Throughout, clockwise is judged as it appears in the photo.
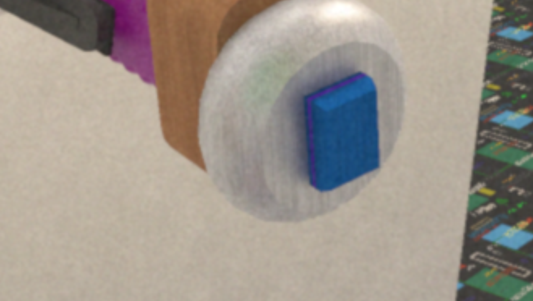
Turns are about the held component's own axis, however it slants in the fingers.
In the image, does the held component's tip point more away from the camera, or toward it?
Toward

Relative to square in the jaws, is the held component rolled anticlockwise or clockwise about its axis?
Anticlockwise
